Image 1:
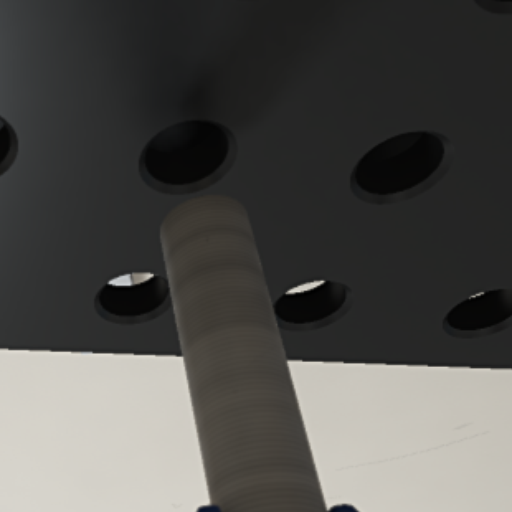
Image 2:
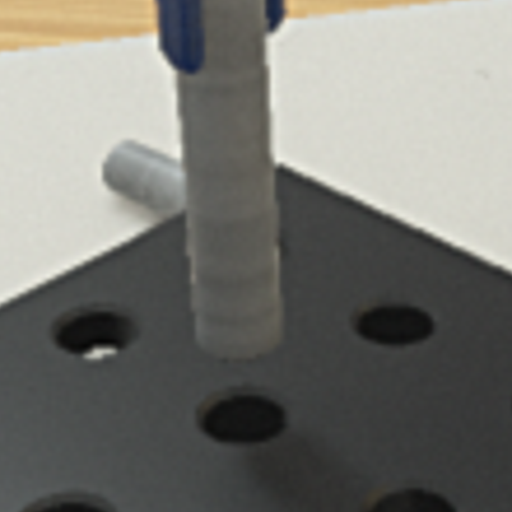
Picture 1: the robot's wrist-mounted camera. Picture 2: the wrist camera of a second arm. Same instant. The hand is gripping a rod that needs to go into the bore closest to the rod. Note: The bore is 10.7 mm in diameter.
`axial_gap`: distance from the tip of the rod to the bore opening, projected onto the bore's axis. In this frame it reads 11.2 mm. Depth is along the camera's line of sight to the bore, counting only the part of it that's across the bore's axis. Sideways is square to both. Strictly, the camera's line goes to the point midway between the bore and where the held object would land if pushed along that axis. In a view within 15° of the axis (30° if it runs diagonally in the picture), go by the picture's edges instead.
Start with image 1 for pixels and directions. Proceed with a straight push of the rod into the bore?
Yes. It's lined up and straight, so guide it straight in.
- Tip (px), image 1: (201, 220)
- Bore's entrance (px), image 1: (187, 158)
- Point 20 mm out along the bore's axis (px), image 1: (214, 274)
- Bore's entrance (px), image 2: (244, 414)
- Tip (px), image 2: (240, 342)
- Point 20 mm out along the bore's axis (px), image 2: (236, 282)
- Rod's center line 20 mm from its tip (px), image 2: (230, 201)
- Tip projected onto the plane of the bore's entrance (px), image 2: (244, 414)
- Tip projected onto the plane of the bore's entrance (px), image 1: (187, 158)
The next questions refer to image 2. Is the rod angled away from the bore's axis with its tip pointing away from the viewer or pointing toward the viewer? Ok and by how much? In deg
0 degrees
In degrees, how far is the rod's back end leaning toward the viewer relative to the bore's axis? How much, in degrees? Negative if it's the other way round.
0
